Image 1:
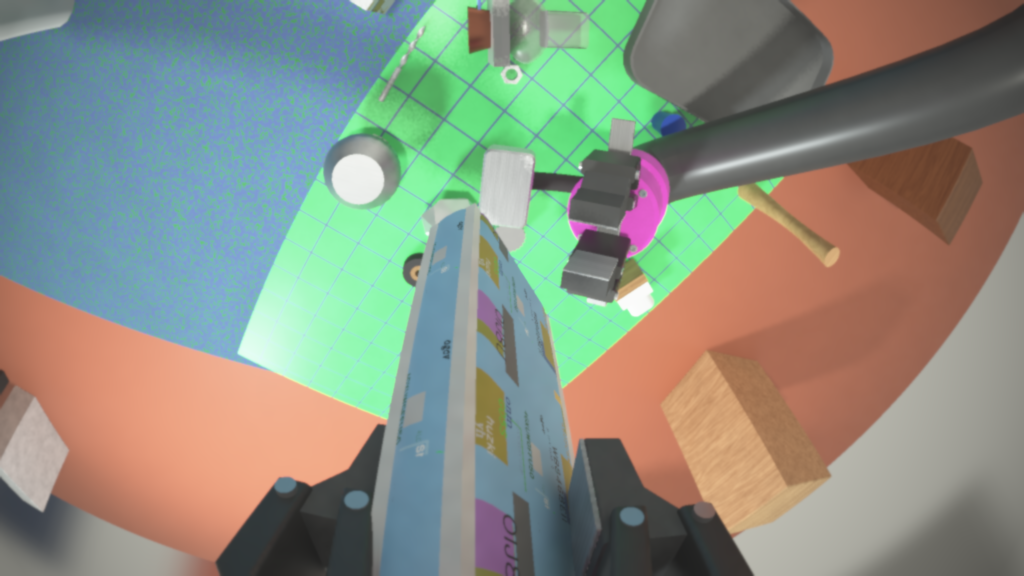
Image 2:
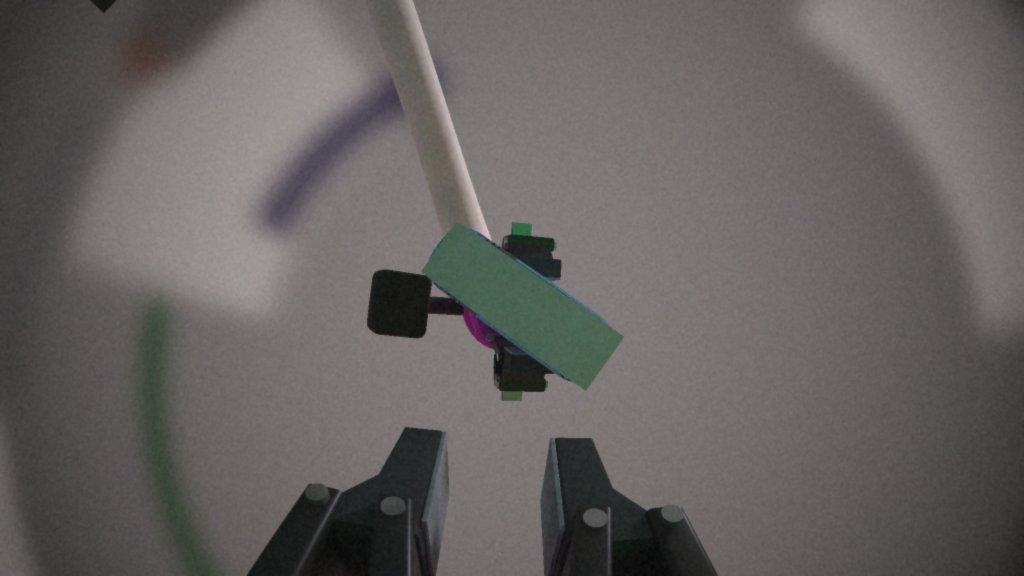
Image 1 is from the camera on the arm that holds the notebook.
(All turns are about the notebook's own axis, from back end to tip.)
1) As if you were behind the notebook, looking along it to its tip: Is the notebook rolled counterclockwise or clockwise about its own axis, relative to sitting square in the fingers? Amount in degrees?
counterclockwise, 32°
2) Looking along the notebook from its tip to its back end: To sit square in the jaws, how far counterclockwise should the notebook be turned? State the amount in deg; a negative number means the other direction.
32
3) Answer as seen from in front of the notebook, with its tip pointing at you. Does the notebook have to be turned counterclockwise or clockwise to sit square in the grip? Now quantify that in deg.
counterclockwise, 32°
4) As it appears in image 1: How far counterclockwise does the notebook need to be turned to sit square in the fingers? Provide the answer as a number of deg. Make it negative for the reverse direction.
-32
